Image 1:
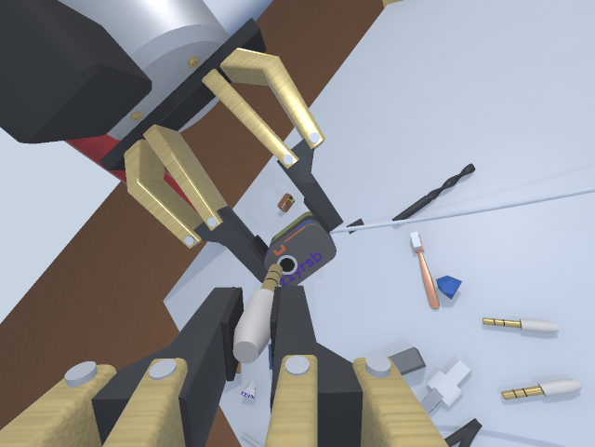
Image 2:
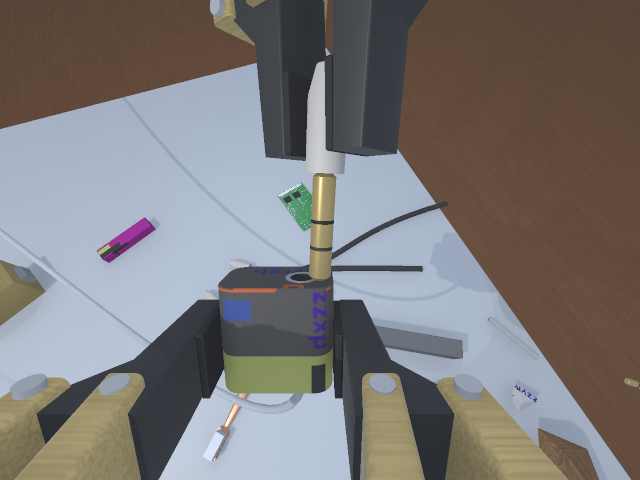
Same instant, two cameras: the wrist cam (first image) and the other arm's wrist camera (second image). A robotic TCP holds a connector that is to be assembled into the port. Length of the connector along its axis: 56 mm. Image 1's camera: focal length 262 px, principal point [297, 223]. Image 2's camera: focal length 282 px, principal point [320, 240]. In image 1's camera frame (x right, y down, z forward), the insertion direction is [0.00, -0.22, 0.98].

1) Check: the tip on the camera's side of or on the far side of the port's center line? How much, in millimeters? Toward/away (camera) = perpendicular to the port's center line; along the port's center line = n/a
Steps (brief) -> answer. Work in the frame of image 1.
Image 1: tip at [276, 269], port at [287, 265]
Image 2: tip at [319, 277], port at [302, 277]
Let g be the gap along the axis, d the offset away from image 1's camera, and s the offset to the right in image 1
s ≈ -4.7 mm
In image 1 it looks 2.6 mm out along the axis: 0.37 g + 0.93 d + 0.05 s = 2.6
In image 2 it looks -0.3 mm out along the axis: 0.95 g + 0.2 d + 0.26 s = -0.3
Solving: g = 0.4 mm, d = 2.9 mm
Final answer: 2.9 mm to the far side
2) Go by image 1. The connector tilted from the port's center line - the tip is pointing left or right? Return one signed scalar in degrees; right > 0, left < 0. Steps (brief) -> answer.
Tip at [276, 269]
50 mm back along its center line: [250, 338]
If it were straight, that would be at [261, 339]
The difference has a component of 10.6 px left
At about 3.54 px/mm, that's 10.6 / 3.54 = 3.0 mm
Its tail end leans asin(3.0 / 50) = 3° that way, so its tip points right
Final answer: 3
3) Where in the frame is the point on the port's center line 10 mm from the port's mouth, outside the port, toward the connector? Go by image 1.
[286, 273]
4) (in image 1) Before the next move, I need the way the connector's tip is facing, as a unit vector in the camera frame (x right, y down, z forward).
[0.07, -0.22, 0.97]
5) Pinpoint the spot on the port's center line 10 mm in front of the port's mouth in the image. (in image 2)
[301, 244]
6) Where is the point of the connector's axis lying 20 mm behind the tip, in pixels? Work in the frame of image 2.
[322, 210]
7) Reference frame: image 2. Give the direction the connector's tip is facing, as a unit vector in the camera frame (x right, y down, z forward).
[-0.05, 0.97, 0.24]
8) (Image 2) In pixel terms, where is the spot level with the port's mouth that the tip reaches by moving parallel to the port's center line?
[319, 278]
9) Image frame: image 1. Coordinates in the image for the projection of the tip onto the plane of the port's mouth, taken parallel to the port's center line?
[276, 269]
